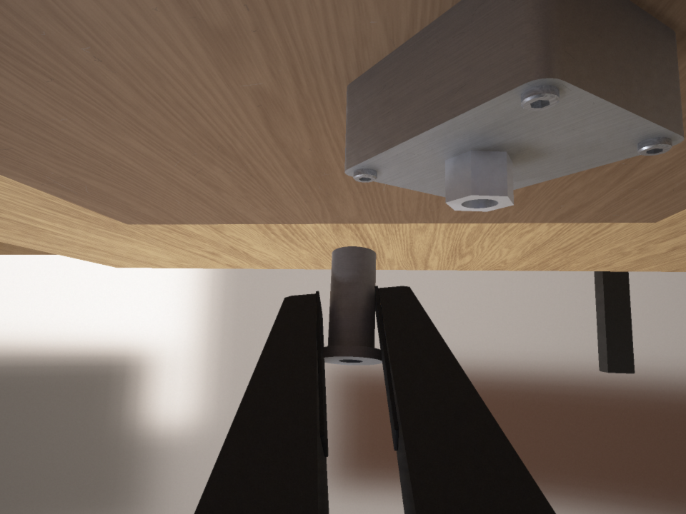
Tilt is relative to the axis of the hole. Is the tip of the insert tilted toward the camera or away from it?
away
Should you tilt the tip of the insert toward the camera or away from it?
toward
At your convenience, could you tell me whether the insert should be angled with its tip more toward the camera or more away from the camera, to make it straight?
Toward
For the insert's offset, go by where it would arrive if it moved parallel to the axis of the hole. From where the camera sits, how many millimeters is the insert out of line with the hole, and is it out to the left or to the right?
28.5 mm, to the left
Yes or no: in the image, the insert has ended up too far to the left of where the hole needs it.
Yes
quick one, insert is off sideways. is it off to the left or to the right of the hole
to the left
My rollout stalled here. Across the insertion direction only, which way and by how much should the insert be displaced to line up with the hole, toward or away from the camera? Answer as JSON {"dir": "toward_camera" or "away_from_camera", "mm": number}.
{"dir": "away_from_camera", "mm": 29.1}
